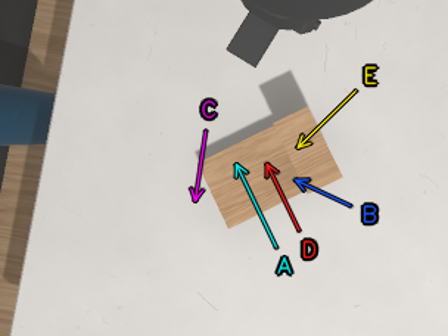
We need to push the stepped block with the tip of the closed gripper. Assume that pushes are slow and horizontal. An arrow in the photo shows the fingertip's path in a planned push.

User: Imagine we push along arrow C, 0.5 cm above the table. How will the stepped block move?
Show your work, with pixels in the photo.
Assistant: The push goes from (205, 130) to (195, 200).
In the photo, it goes mostly down.
The center of mass is at (285, 160).
The push's line passes left of the center of mass.
Pushing down, left of the center of mass, turns it counterclockwise.
Answer: It slides, and turns counterclockwise by about 25° (seen from above).
